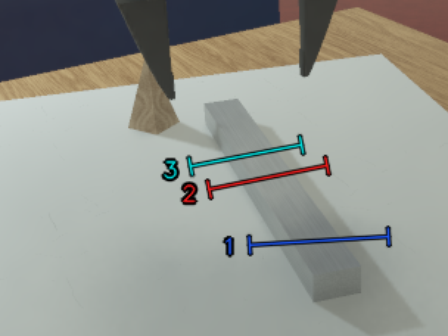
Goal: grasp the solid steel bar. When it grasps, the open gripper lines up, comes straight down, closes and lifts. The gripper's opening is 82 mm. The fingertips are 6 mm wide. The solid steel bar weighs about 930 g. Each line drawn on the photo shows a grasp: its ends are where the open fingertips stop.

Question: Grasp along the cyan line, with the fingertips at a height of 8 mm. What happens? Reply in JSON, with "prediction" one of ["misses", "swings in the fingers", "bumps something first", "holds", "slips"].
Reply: {"prediction": "swings in the fingers"}
